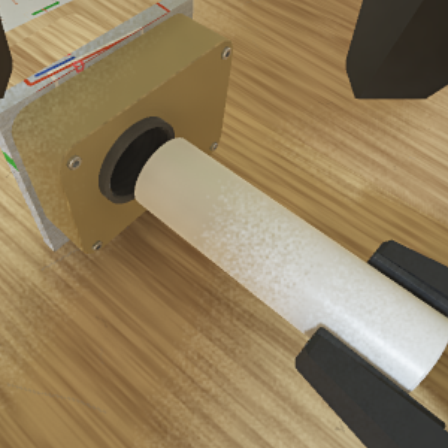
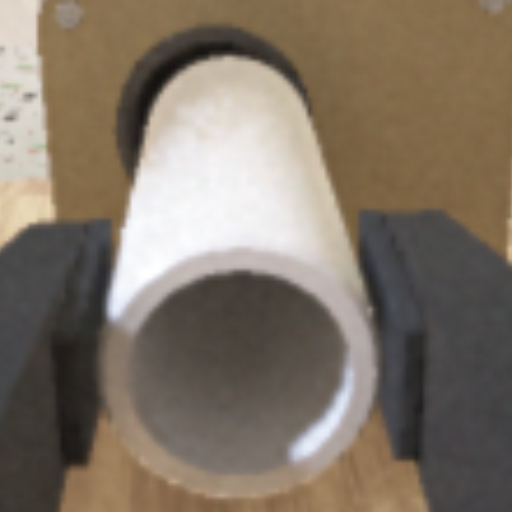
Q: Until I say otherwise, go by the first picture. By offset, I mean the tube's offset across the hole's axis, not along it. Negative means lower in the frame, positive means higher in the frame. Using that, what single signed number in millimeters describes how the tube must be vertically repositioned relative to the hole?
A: -2 mm
